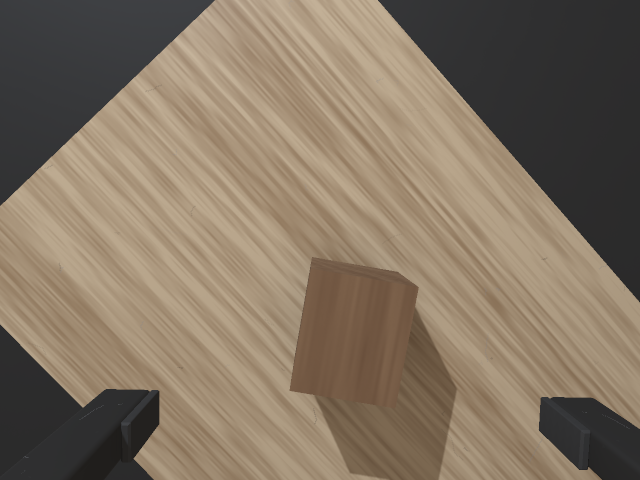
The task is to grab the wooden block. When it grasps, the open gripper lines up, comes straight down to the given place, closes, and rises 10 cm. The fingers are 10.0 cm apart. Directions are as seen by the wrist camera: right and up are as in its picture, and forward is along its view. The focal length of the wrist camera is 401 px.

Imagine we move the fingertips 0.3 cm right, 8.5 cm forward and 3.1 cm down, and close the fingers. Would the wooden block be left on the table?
Yes.
